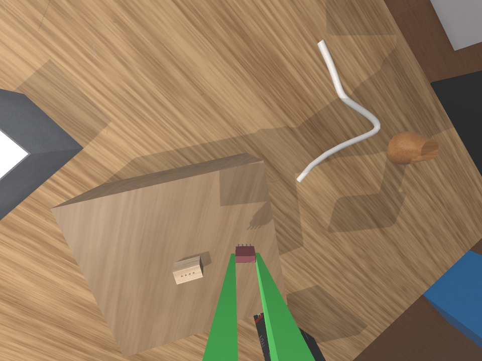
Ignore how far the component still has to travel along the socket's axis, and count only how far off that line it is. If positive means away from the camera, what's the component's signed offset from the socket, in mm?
-18 mm

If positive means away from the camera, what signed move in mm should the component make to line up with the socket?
+18 mm

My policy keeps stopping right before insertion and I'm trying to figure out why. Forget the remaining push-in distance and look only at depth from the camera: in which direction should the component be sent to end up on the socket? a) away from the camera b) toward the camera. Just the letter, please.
a

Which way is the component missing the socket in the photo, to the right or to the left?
It's missing it to the right.

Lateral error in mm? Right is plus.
38 mm

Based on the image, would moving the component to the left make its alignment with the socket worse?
No

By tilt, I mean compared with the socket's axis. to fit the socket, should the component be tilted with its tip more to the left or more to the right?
left

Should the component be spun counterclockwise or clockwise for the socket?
Counterclockwise

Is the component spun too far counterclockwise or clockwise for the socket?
Clockwise

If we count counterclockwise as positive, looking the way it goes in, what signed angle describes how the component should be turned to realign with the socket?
12°

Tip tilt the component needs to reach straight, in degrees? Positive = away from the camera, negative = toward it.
-12°

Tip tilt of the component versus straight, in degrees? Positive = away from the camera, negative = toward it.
+12°

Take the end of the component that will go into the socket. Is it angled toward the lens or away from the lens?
Away from the lens
